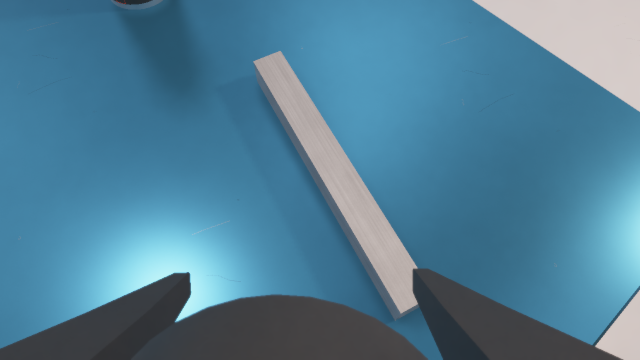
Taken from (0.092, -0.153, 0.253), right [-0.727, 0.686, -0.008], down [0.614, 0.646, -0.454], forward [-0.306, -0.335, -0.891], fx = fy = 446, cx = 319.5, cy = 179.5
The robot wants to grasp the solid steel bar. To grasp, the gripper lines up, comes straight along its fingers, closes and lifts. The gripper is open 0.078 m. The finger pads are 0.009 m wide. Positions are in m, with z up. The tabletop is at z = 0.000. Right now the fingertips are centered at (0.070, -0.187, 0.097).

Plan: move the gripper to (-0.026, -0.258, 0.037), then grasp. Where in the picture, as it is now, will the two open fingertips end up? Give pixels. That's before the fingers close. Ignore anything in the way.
(279, 109) and (411, 106)

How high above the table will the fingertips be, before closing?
0.037 m

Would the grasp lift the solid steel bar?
No

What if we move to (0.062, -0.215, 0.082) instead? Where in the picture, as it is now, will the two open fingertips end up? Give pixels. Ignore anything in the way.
(174, 227) and (365, 224)

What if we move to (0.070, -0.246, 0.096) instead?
(103, 175) and (299, 172)
